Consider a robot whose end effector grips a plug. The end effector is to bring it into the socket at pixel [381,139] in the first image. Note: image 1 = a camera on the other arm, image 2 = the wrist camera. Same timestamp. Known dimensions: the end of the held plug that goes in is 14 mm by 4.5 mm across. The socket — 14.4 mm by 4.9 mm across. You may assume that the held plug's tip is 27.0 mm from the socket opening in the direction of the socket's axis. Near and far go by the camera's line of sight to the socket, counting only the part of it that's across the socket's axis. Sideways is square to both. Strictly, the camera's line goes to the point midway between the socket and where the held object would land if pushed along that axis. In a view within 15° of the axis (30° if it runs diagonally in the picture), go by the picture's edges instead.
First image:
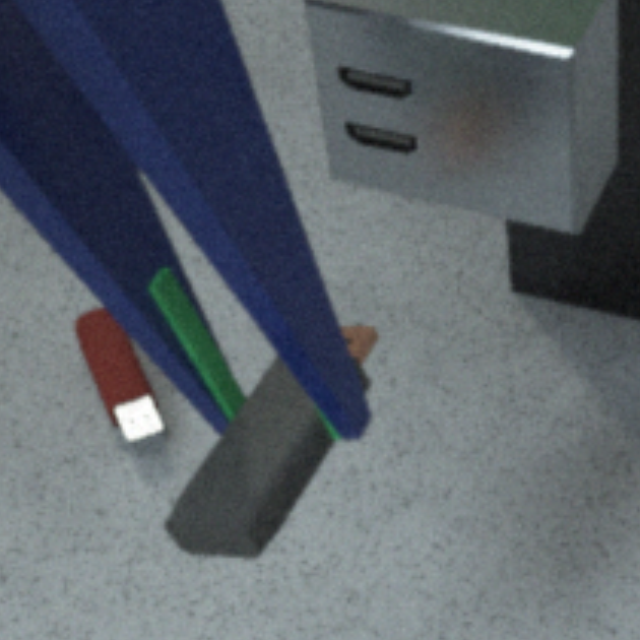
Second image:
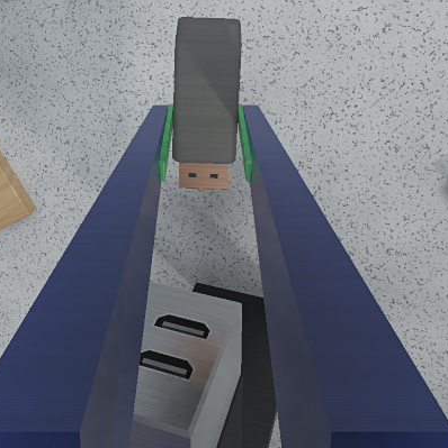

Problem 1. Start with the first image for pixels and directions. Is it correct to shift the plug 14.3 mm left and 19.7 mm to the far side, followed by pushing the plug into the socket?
No. That move goes the wrong way. Tilt the plug's rear end 2° to the near side, pivoting on its leading end. Twist it 19° clockwise, as seen from its rear end. Shift the plug 14.3 mm left and 19.7 mm to the near side. Then slide it straight in.
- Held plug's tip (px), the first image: (347, 334)
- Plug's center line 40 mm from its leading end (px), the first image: (238, 498)
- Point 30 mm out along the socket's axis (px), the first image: (309, 242)
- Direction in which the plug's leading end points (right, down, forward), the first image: [0.31, -0.66, 0.68]
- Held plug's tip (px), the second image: (202, 185)
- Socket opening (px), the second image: (183, 325)
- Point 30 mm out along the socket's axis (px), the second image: (181, 223)
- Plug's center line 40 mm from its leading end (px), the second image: (207, 52)
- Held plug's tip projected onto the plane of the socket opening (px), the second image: (202, 266)
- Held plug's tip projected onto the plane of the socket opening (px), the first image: (407, 240)
